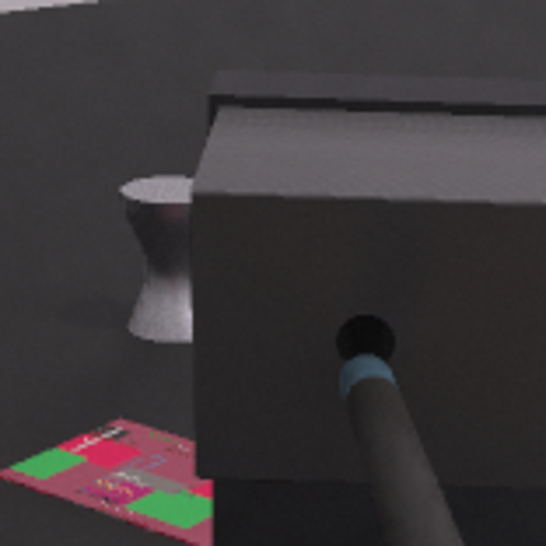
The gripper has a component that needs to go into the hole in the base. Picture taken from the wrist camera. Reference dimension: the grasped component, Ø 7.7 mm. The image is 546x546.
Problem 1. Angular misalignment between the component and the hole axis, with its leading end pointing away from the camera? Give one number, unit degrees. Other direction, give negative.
+6
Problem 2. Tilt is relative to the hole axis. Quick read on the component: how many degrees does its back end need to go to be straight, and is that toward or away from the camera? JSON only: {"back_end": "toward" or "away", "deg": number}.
{"back_end": "away", "deg": 6}
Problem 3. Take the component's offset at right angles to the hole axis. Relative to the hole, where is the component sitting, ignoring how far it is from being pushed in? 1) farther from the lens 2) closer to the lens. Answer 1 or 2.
1
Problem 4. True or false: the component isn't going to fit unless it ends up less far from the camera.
True
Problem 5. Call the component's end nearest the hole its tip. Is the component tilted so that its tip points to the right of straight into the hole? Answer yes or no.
no
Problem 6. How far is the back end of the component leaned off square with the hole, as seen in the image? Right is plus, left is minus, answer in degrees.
6°
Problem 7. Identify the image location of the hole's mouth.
(365, 342)
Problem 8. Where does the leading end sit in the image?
(365, 379)
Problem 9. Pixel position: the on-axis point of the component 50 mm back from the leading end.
(406, 491)
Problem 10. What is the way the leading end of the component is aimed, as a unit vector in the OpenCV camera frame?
[-0.10, -0.37, 0.92]
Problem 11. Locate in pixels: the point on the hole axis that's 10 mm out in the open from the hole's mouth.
(364, 367)
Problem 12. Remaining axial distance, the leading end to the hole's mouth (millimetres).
1.4 mm
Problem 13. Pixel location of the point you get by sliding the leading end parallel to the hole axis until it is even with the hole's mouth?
(365, 375)
